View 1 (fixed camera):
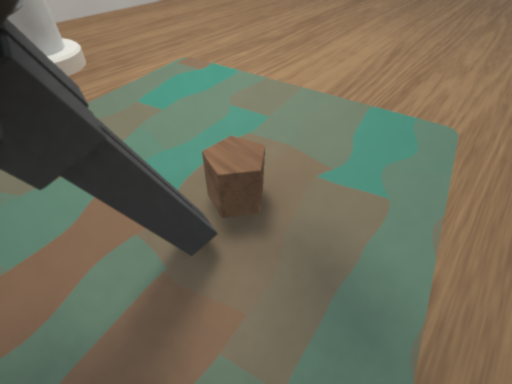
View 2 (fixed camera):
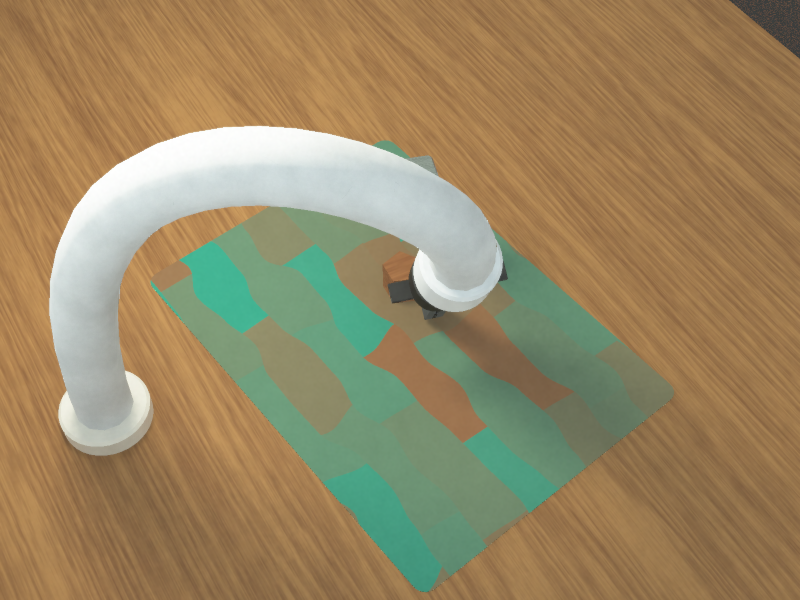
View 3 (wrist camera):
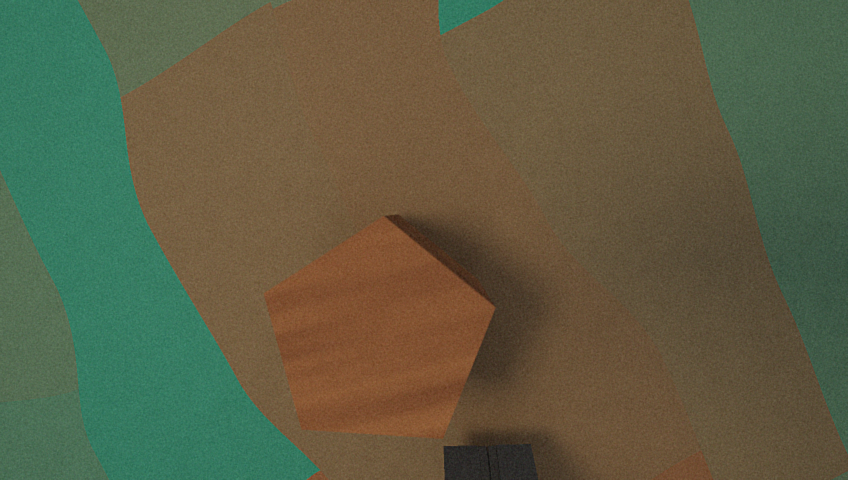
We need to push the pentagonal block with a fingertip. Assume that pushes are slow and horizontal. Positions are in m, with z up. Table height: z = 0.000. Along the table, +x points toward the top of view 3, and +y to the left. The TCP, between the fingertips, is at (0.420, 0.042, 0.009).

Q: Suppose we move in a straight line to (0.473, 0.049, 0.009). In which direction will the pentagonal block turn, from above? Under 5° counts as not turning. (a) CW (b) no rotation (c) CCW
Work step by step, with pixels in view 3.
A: The push goes from (486, 474) to (458, 251).
In view 3, it goes mostly up.
The center of mass is at (386, 316). Projected to the push's height, it's at (390, 307).
The push's line passes right of the center of mass.
Pushing up, right of the center of mass, turns it counterclockwise.
Answer: c

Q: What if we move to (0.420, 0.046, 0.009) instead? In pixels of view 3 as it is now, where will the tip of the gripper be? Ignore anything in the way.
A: (468, 474)

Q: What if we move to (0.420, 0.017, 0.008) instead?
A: (590, 473)
